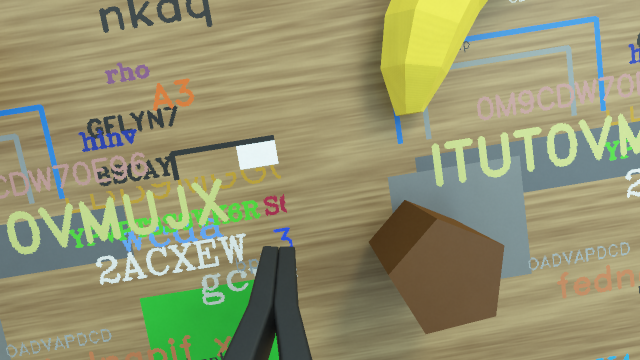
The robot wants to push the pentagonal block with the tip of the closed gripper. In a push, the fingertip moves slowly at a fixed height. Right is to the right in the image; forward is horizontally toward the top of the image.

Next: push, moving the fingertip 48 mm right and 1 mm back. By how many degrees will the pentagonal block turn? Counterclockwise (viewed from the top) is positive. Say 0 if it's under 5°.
0

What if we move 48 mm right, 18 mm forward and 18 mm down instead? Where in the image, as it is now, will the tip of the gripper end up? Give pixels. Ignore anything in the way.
(399, 207)

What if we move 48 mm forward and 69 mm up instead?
(239, 113)

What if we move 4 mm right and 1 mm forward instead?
(290, 262)

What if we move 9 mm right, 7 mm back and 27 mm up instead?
(302, 318)

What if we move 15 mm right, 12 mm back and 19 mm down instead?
(319, 277)

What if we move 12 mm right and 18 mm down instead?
(312, 250)
